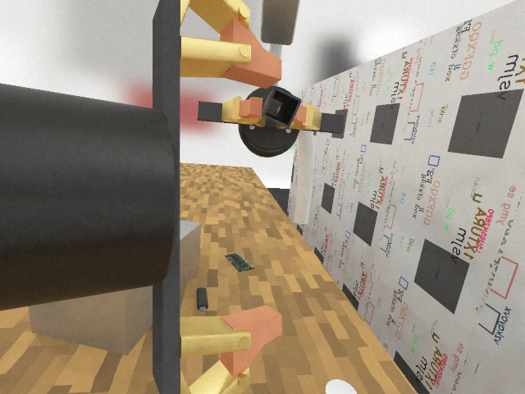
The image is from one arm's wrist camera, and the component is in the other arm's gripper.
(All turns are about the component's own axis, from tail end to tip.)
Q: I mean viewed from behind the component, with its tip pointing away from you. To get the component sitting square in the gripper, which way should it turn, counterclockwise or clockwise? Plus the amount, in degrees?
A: clockwise, 19°

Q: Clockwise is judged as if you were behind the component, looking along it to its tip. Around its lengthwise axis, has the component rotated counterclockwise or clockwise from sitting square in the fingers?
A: counterclockwise
